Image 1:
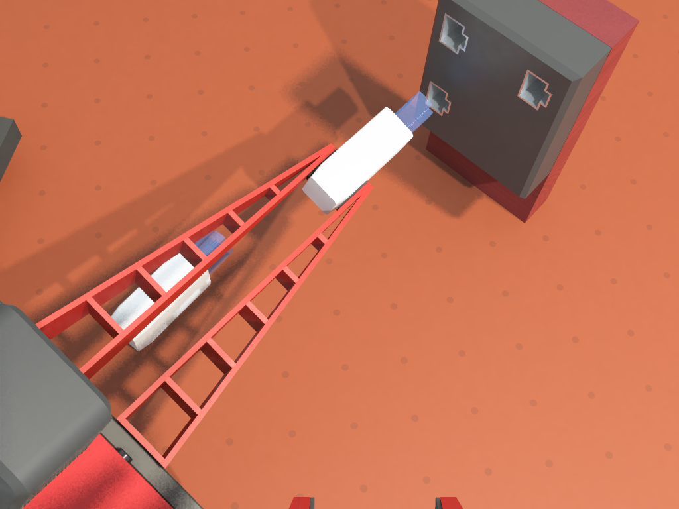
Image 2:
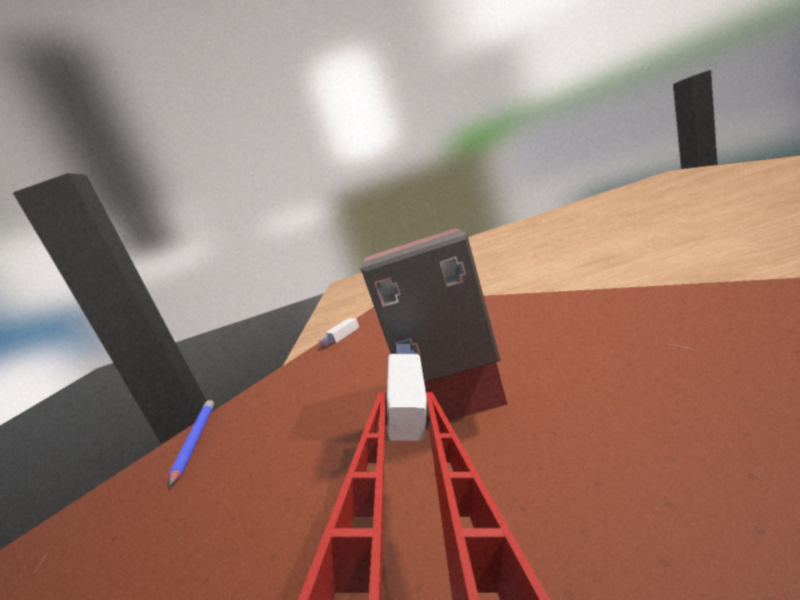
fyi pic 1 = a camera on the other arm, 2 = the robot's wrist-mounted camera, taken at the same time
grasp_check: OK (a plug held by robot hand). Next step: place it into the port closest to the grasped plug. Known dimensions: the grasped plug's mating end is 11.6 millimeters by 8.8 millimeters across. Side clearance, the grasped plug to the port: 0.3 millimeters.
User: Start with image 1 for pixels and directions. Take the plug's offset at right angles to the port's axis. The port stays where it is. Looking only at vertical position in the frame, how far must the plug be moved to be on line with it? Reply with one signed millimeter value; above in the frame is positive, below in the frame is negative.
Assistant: -2.4 mm
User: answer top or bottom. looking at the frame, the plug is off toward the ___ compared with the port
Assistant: top
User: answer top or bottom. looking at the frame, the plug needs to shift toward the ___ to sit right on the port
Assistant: bottom
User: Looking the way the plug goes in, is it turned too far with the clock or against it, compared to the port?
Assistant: With it
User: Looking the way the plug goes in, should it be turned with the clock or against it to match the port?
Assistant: Against it
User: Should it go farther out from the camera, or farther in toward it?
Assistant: Farther out from the camera, 2.1 mm.
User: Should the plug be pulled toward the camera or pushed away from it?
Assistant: pushed
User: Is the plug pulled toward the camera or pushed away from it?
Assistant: pulled
